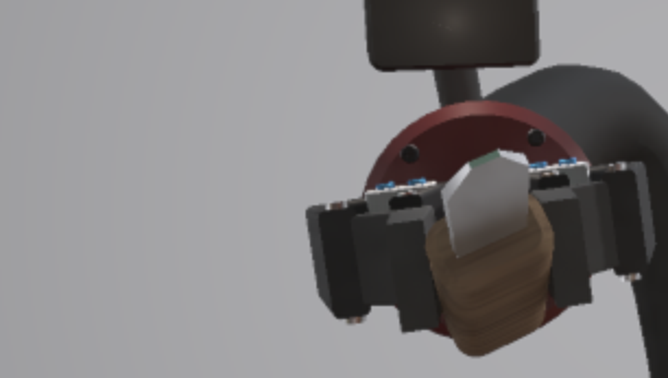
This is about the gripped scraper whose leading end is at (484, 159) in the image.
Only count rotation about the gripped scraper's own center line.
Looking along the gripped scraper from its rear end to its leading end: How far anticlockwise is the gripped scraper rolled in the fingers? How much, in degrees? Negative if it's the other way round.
-17
